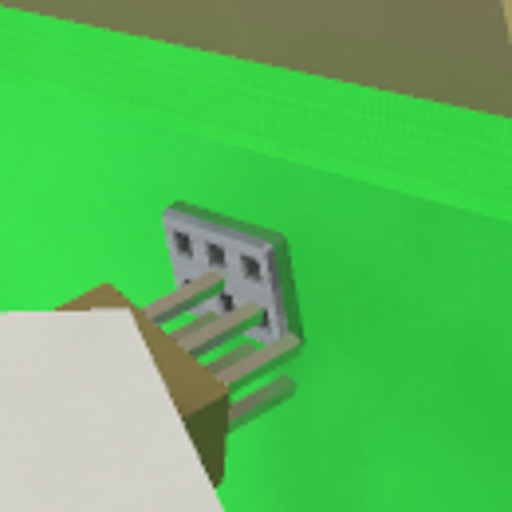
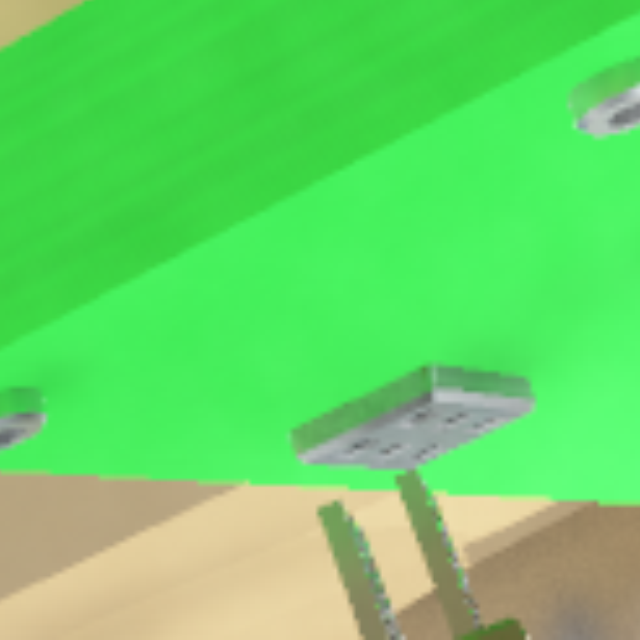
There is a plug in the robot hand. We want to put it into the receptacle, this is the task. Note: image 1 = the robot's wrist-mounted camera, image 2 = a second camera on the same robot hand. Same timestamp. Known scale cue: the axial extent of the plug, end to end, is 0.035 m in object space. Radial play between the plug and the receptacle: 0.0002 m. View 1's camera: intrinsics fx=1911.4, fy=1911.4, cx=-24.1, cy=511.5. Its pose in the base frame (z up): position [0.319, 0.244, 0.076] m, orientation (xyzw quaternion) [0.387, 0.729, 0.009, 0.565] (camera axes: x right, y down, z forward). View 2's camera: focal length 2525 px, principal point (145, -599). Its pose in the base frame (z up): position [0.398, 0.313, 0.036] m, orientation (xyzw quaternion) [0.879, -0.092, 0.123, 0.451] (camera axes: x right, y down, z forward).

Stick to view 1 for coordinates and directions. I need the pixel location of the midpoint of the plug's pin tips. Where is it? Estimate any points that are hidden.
(255, 331)

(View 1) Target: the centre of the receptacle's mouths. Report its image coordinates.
(221, 281)

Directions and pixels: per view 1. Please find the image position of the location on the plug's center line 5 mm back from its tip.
(191, 367)

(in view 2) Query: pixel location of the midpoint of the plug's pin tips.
(378, 503)

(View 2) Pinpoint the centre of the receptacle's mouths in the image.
(422, 437)

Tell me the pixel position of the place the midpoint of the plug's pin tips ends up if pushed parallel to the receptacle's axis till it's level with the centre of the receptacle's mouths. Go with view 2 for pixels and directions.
(352, 429)

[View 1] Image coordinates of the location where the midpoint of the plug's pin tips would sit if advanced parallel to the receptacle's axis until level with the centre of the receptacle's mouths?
(294, 310)

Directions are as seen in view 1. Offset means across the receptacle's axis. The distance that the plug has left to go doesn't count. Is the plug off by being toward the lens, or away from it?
Toward the lens, 6 mm.

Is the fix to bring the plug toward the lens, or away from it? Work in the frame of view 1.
Away from the lens, 6 mm.

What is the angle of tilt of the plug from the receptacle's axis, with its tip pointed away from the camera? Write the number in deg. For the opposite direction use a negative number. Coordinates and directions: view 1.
-1

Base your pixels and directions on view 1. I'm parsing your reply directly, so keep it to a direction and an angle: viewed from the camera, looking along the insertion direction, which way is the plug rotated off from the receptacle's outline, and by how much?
clockwise 22°

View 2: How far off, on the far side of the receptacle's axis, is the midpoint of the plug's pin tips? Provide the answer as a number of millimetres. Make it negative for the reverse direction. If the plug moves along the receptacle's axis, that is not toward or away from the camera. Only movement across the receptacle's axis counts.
-7
